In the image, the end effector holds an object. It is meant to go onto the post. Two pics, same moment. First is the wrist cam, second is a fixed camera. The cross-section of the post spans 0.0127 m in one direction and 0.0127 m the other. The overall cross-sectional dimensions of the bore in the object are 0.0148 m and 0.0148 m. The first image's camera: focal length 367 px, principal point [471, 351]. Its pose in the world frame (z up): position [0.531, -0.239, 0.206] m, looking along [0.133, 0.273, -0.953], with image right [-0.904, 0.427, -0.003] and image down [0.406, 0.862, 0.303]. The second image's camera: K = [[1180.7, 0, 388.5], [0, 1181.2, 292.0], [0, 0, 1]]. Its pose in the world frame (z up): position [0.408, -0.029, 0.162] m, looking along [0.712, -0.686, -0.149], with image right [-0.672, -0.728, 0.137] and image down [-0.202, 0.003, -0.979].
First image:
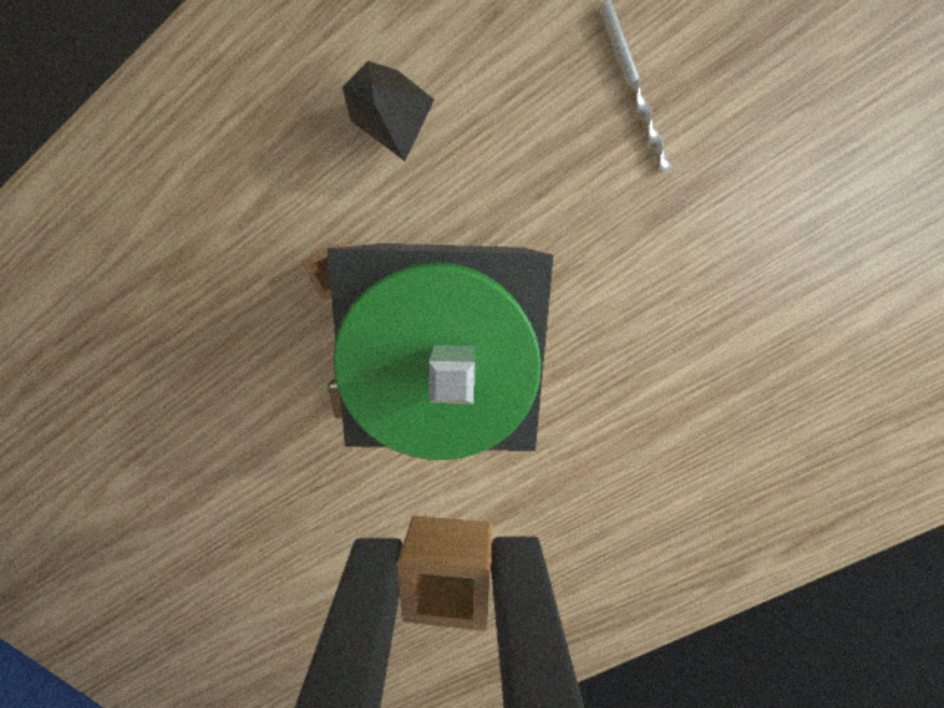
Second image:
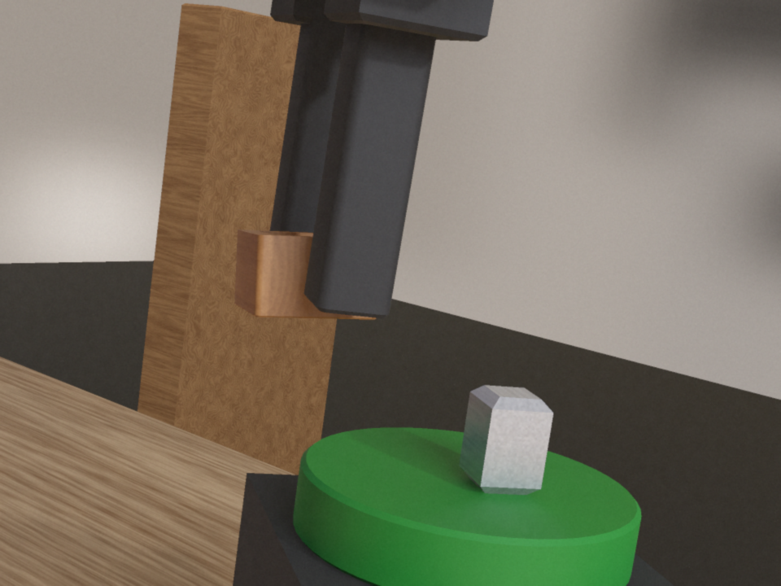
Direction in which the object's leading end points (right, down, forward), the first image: [0.10, -0.36, 0.93]
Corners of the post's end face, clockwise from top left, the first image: [435, 370], [467, 371], [466, 400], [435, 399]
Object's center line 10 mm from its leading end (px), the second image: [306, 257]
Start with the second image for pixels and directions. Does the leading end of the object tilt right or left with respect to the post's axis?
Right
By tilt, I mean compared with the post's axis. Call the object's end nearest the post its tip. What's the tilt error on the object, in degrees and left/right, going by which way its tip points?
5° right
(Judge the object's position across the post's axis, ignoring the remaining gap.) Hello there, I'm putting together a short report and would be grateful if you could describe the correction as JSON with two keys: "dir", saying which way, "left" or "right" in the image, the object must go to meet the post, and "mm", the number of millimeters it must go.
{"dir": "right", "mm": 41.3}
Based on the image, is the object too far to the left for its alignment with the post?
Yes
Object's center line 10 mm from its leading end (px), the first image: [446, 581]
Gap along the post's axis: 0.0127 m
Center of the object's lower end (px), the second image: [303, 311]
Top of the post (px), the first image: [451, 385]
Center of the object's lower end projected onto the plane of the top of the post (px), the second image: [294, 378]
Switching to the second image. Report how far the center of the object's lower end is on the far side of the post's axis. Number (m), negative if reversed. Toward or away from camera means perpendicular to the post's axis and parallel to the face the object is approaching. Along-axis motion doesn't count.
-0.0153
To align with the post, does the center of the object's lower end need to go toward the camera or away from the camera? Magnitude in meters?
0.0153 m away
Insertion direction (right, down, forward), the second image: [-0.14, 0.98, 0.15]
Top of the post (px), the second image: [512, 392]
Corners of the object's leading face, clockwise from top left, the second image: [233, 304], [346, 306], [378, 319], [254, 317]
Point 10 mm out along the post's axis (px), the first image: [449, 401]
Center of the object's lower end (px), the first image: [451, 547]
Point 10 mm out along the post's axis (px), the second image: [520, 342]
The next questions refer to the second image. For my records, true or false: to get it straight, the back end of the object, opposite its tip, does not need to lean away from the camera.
True
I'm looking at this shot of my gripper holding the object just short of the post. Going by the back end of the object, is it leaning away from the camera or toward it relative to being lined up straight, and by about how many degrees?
Away from the camera, 4°
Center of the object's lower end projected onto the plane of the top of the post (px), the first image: [453, 515]
